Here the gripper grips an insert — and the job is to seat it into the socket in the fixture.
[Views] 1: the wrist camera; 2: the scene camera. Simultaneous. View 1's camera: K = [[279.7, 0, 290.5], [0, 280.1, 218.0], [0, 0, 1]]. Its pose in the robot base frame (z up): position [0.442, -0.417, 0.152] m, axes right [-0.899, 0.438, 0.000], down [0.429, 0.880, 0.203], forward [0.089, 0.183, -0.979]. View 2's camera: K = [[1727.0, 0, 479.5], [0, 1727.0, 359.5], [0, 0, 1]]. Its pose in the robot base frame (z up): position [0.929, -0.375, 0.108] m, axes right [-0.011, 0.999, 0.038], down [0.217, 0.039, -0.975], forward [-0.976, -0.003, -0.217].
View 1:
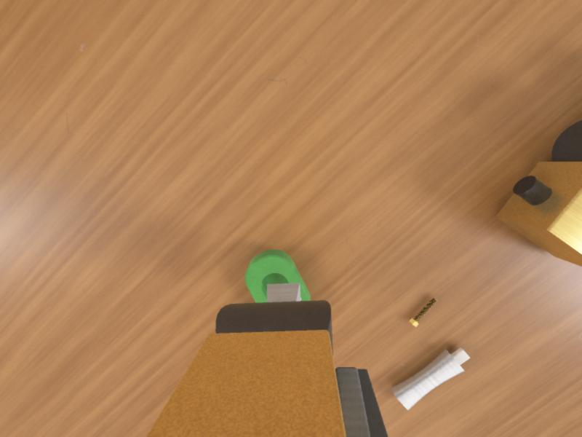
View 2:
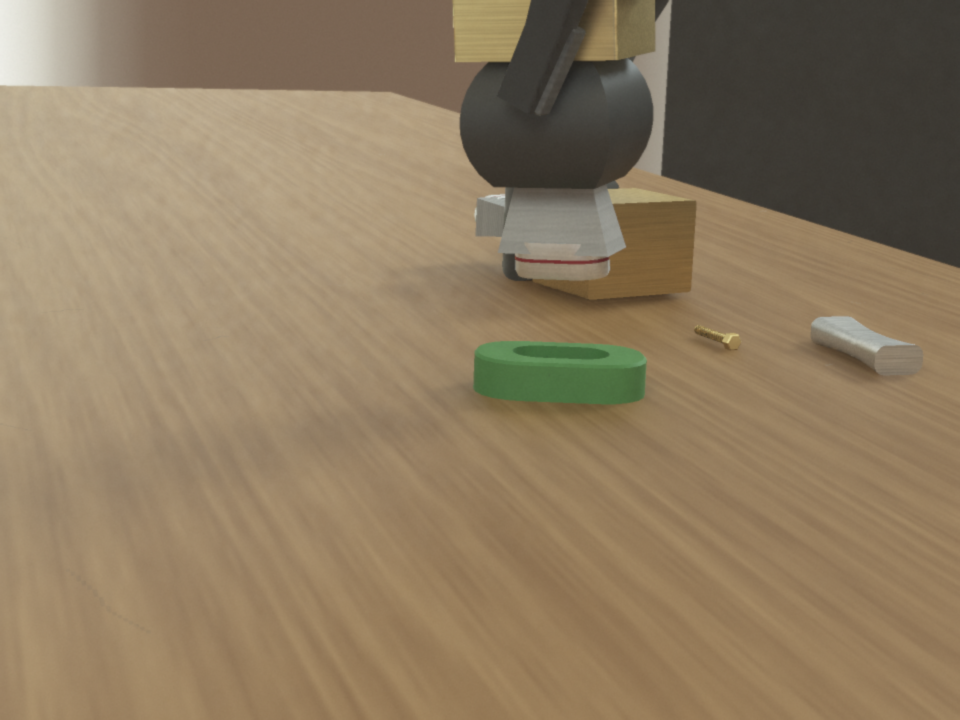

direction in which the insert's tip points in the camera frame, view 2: [0.04, 0.97, 0.23]
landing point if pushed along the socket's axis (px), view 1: [286, 290]
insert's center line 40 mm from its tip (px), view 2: [558, 124]
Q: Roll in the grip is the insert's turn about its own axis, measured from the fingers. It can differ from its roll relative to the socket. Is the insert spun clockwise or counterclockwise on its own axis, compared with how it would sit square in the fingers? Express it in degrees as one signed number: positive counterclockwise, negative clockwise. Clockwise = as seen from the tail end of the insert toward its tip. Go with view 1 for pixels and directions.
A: 4
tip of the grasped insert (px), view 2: [562, 274]
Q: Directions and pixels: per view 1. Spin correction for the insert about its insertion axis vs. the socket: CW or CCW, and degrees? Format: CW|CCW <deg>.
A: CCW 22
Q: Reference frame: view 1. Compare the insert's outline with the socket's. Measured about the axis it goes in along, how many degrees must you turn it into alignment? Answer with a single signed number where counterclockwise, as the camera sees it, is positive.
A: +22 degrees
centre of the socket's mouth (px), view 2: [561, 352]
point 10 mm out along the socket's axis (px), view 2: [562, 315]
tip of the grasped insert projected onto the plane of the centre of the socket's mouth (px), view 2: [559, 348]
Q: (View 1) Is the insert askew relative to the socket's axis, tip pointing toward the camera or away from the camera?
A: away
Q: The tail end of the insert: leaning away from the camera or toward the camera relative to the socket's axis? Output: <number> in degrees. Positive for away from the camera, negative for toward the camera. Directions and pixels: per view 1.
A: -3
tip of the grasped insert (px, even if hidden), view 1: [286, 309]
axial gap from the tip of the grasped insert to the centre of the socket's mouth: 20.2 mm
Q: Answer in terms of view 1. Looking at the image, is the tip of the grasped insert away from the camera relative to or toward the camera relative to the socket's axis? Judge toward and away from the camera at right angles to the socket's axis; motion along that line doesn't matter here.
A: toward
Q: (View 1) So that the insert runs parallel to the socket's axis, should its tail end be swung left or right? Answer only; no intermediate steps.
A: right
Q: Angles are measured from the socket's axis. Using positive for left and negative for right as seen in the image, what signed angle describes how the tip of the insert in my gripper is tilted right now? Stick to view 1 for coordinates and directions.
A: -3°
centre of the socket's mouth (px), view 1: [279, 294]
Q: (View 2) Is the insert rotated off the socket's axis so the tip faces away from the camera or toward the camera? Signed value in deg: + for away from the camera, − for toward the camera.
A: 1
